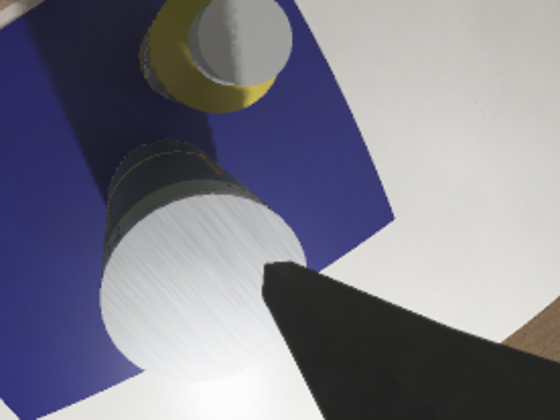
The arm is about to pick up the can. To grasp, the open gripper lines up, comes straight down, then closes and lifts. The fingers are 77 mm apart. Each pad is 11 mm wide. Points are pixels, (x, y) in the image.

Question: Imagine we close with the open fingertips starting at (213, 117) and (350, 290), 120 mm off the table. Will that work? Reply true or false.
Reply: false
